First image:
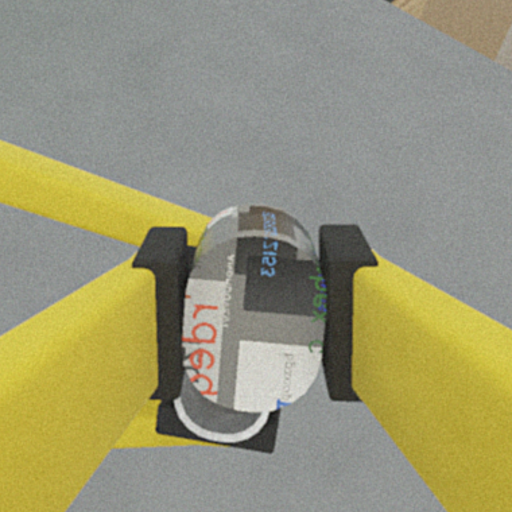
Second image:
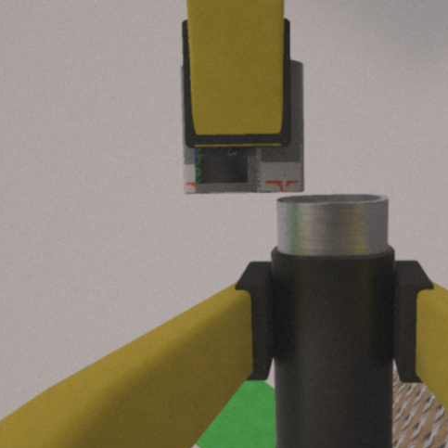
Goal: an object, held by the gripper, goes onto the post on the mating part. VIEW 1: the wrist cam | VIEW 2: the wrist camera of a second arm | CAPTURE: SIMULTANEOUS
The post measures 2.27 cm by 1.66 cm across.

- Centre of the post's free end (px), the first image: (224, 379)
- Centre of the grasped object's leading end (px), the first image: (253, 279)
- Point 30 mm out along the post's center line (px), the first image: (196, 448)
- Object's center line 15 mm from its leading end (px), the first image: (253, 304)
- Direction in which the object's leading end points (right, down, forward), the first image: [0.13, -0.23, 0.96]
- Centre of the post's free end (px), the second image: (331, 198)
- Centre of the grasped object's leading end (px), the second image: (244, 193)
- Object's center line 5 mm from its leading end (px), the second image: (243, 169)
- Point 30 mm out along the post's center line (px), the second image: (330, 45)
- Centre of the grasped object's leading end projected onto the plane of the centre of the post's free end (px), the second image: (244, 198)
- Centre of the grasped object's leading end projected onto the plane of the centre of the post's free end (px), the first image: (253, 278)

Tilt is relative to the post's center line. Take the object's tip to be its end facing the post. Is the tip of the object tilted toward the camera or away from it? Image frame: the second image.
toward

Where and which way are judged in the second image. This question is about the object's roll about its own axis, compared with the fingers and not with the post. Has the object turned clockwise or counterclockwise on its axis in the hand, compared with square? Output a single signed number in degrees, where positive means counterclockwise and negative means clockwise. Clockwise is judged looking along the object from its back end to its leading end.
-5.3

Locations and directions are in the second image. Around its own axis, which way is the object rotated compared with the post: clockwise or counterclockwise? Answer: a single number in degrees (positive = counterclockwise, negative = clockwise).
2.1

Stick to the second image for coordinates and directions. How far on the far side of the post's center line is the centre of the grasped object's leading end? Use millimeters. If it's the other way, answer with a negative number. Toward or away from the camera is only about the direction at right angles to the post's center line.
4.0

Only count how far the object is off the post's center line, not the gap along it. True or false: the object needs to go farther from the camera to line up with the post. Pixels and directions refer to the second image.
False
